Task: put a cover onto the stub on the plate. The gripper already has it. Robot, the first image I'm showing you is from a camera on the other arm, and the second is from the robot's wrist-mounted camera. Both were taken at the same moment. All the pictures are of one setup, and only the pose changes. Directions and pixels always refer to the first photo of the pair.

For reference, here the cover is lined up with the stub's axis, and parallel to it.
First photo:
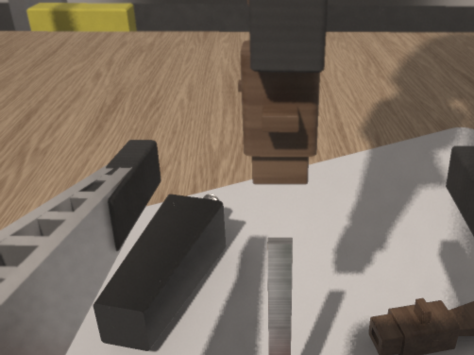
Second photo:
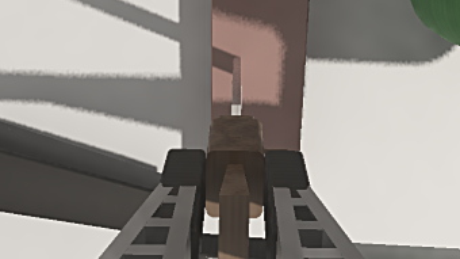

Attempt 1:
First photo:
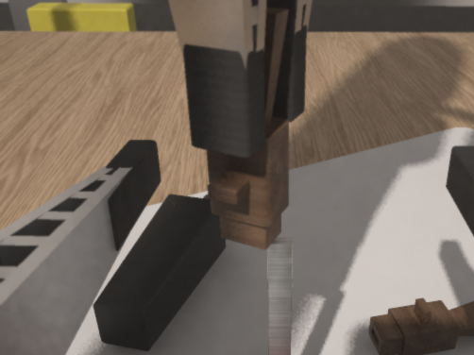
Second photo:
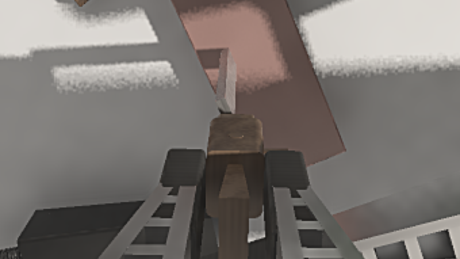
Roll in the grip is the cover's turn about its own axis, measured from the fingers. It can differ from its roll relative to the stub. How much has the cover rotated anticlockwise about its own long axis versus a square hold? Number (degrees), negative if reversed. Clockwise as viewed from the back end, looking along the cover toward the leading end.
0
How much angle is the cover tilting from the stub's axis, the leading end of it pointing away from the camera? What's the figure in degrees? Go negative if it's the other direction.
0
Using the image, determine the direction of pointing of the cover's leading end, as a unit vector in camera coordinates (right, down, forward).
[-0.01, 0.87, 0.49]

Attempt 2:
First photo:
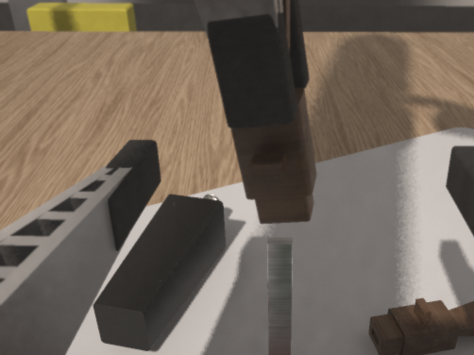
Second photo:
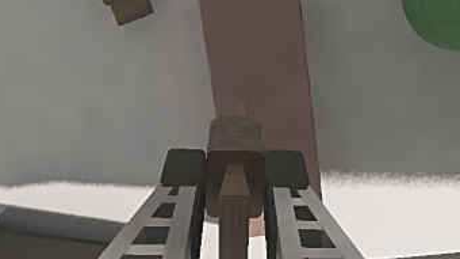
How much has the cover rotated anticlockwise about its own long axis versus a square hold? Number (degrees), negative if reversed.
0
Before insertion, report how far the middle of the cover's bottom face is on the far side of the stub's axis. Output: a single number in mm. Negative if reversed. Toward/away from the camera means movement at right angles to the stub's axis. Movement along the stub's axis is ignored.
+2
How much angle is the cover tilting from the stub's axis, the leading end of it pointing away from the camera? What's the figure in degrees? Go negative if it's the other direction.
-2
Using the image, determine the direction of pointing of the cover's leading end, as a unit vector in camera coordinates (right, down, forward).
[0.14, 0.87, 0.47]

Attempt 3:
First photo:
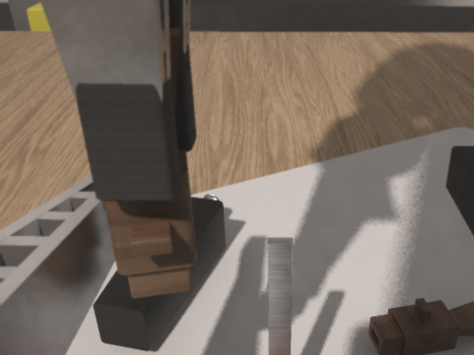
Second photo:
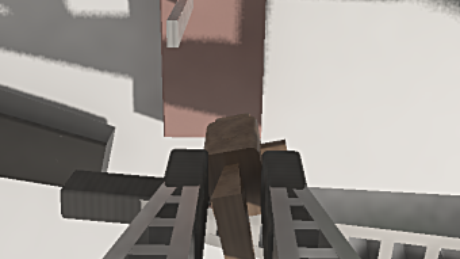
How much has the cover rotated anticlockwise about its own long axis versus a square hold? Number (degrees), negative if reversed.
+12
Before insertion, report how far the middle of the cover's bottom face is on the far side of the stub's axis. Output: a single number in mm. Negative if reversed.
-13
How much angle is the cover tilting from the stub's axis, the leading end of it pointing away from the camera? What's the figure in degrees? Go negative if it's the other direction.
0
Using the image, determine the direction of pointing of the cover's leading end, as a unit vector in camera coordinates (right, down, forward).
[-0.02, 0.87, 0.49]

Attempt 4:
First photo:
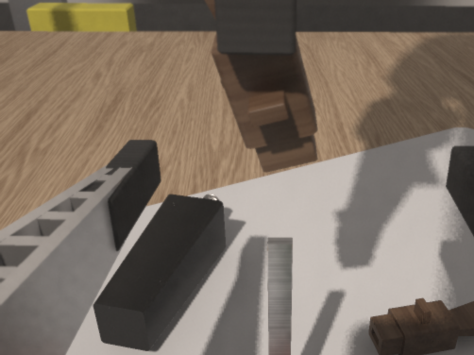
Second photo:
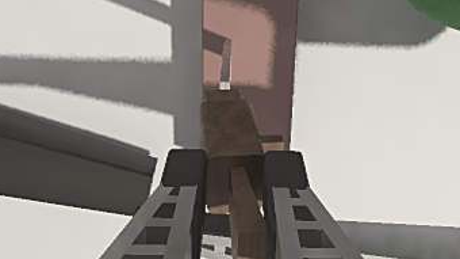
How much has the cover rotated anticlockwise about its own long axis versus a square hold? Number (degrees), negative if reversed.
-1
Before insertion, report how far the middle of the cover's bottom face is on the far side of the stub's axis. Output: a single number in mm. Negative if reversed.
0
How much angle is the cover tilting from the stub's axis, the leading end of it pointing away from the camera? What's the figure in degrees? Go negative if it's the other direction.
+8
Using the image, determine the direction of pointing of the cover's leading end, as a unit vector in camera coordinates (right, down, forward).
[0.23, 0.77, 0.60]

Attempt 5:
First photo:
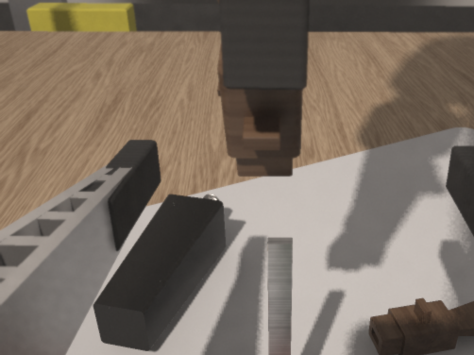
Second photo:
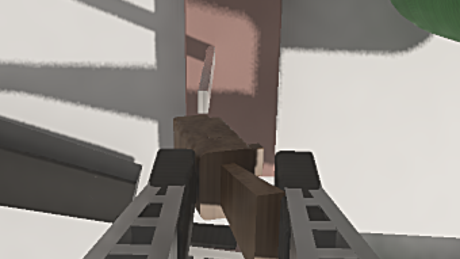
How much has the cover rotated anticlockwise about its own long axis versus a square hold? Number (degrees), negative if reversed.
0
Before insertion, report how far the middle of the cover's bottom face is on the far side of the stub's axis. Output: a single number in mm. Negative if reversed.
+2
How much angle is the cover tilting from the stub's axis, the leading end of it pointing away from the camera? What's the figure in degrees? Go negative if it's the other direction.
+19
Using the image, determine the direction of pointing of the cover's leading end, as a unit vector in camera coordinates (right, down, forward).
[-0.03, 0.66, 0.76]
